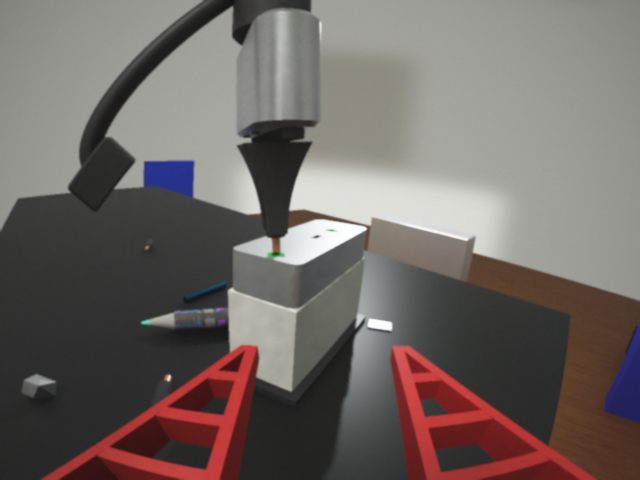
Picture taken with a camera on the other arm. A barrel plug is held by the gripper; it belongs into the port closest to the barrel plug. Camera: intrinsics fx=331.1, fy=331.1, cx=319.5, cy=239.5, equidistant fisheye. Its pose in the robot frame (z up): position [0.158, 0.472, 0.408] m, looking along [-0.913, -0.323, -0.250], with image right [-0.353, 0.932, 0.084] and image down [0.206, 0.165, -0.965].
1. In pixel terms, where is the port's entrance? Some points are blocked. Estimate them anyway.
(275, 254)
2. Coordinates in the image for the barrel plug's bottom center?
(276, 252)
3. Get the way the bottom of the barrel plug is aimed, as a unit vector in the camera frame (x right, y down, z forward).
[0.01, 0.97, 0.26]
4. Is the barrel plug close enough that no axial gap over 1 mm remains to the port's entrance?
Yes
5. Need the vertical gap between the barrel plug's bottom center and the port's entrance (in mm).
0 mm
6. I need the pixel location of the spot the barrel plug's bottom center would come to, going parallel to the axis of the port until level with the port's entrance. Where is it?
(276, 252)
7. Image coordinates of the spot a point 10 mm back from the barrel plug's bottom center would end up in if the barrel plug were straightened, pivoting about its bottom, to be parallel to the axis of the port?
(277, 237)
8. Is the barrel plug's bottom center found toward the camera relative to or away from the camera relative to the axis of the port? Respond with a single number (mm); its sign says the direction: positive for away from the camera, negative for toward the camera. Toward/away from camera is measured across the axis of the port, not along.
3
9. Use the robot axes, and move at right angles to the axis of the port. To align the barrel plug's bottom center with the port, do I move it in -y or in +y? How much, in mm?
+y, 1 mm
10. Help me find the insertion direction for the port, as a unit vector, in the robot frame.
[0.00, 0.00, -1.00]
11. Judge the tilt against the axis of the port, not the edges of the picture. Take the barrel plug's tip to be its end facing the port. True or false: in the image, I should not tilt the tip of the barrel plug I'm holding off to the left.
False
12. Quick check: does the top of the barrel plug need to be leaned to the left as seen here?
No.
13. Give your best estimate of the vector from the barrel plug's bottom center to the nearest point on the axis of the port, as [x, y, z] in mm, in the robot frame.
[3.0, 1.0, 0.0]
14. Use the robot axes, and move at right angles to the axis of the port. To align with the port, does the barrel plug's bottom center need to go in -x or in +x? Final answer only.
+x
